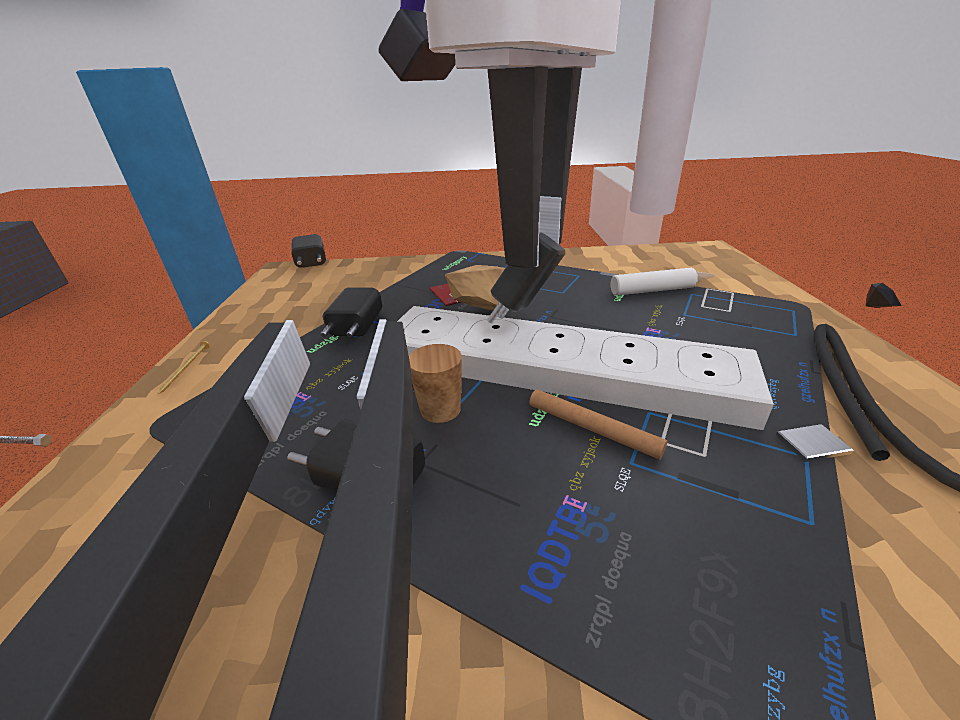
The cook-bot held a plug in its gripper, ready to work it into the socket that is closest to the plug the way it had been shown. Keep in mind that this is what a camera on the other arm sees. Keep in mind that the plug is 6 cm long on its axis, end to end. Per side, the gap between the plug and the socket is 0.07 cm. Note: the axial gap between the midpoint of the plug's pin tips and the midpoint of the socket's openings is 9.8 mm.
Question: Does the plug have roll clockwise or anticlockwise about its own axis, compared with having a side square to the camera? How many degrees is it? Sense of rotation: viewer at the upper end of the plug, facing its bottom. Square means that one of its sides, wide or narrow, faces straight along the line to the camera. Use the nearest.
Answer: 11° clockwise

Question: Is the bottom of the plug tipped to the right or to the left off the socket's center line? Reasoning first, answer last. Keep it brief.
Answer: Bottom at (494, 319)
50 mm back along its center line: (539, 255)
If it were straight, that would be at (492, 244)
The difference has a component of 47.1 px to the right
At about 1.67 px/mm, that's 47.1 / 1.67 = 28.2 mm
Its upper end leans asin(28.2 / 50) = 34° that way, so its bottom points to the left
So: left

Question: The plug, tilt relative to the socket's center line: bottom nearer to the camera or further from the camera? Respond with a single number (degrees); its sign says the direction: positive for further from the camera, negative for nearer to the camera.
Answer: -4

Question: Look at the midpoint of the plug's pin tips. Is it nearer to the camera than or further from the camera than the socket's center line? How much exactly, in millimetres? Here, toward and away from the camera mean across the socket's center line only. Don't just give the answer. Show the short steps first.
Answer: Bottom at (494, 319), socket at (491, 333)
Gap along the axis ≈ 9.8 mm
Pushed straight in, it lands at (495, 332)
Its miss has a component of 0.9 px further from the camera
Scale that way ≈ 0.74 px/mm
Offset = 0.9 / 0.74 = 1.2 mm
So: 1.2 mm further

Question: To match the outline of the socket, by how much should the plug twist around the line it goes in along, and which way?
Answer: Anticlockwise, 7°.

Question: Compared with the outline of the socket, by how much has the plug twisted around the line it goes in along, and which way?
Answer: Clockwise, 7°.

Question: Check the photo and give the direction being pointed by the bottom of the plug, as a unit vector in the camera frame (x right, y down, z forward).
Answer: [-0.53, 0.74, 0.41]

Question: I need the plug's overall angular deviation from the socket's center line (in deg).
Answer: 34
